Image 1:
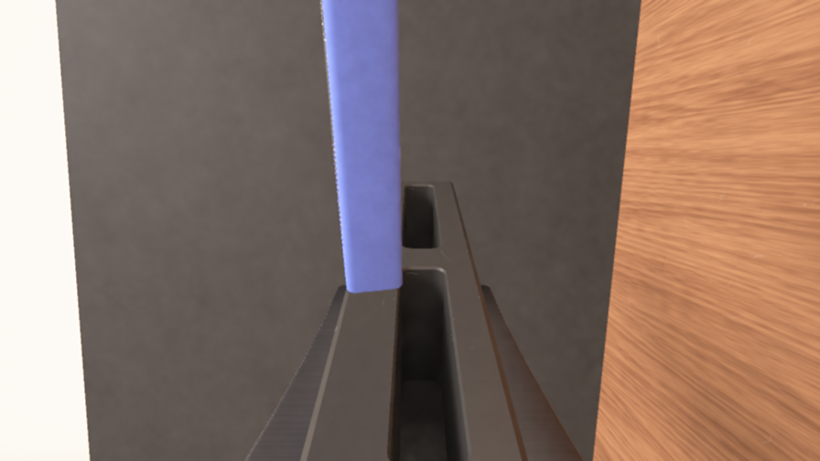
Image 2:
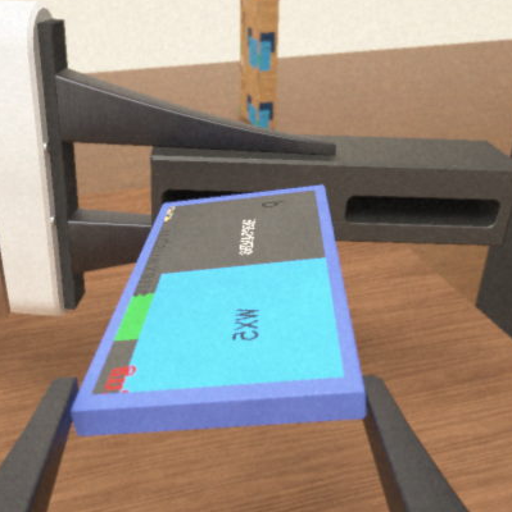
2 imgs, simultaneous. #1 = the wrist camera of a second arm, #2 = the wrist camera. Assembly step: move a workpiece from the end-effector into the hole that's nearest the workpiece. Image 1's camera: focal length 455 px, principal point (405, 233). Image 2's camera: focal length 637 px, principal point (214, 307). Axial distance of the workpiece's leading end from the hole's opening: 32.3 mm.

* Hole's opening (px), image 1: (425, 337)
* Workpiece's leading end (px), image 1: (357, 199)
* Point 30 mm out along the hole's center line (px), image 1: (426, 209)
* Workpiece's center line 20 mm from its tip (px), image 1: (351, 92)
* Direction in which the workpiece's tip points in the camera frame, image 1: [0.01, 0.88, 0.47]
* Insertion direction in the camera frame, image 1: [0.01, 0.92, 0.40]
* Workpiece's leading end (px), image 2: (243, 203)
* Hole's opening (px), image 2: (239, 206)
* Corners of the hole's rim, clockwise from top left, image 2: (162, 189), (317, 194), (314, 221), (162, 217)
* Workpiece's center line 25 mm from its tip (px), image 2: (239, 228)
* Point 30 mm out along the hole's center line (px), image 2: (242, 233)
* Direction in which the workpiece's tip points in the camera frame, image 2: [0.09, -0.49, 0.87]
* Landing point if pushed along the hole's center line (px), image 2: (240, 176)
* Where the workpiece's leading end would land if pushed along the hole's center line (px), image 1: (365, 338)
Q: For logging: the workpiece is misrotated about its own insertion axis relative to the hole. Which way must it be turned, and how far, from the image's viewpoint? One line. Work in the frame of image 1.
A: clockwise 11 degrees
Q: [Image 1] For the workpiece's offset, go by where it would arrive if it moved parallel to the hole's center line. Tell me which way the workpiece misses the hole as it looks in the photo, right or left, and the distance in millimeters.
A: Left, 13.2 millimeters
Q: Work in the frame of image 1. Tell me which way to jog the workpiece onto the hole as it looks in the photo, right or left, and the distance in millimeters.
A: Right, 13.2 millimeters
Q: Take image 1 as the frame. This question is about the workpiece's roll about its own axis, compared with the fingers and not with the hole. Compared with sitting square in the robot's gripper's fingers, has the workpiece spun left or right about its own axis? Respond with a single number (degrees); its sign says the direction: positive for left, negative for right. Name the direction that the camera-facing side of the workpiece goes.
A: -8
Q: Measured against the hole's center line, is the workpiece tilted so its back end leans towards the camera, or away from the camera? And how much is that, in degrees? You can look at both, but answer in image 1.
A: 5° towards
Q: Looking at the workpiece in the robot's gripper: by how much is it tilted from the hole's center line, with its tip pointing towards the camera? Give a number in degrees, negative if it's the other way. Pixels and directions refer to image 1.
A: -5
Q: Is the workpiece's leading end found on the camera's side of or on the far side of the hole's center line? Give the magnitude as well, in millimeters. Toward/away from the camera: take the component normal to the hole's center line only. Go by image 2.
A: 13.1 mm to the camera's side
